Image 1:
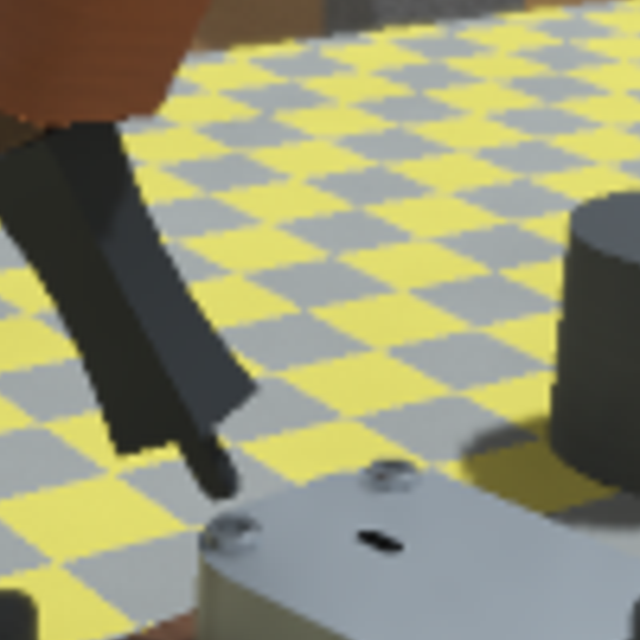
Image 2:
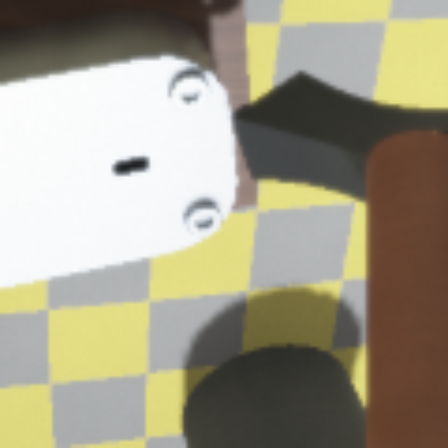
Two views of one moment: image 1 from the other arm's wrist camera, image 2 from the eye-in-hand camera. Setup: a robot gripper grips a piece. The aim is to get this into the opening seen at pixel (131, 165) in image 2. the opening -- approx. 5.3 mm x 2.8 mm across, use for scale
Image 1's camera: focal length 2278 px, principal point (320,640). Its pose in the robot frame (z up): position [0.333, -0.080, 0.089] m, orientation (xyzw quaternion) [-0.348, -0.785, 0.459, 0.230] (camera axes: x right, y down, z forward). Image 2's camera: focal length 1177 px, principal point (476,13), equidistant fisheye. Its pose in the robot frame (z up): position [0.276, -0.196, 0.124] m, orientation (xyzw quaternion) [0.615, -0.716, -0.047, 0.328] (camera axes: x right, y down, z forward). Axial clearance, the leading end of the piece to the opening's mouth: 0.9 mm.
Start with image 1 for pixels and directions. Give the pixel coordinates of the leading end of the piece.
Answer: (226,496)
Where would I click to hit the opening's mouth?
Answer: (379,541)
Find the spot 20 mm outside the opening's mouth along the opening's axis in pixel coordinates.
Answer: (391,343)
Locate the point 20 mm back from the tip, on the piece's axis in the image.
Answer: (130,315)
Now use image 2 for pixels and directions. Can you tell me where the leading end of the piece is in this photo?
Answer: (238,113)
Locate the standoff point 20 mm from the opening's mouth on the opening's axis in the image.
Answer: (161,259)
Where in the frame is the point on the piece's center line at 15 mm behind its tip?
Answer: (311,134)
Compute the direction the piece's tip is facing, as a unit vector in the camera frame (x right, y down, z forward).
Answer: [-0.75, -0.11, 0.65]
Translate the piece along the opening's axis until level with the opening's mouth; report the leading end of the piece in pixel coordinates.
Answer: (236,110)
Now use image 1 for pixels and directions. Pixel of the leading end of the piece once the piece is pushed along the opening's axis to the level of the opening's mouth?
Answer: (226,505)
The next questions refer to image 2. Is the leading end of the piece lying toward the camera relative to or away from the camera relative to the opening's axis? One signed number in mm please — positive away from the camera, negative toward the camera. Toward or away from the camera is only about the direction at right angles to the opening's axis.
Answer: -2
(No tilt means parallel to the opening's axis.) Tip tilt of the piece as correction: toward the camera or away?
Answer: As correction, the tip should be tilted 11° toward the camera.
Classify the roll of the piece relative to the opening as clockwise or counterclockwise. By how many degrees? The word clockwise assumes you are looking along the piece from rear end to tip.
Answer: Unclear from this view: somewhere between 15° clockwise and 17° counterclockwise. I'd look again from closer, or from another side.
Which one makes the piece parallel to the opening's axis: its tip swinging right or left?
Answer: right
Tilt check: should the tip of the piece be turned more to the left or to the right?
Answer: right
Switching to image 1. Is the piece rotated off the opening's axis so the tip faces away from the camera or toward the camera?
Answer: toward
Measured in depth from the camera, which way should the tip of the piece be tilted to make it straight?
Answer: Away from the camera
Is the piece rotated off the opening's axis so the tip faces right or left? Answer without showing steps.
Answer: right
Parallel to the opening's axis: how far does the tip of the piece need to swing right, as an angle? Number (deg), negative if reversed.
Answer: -29
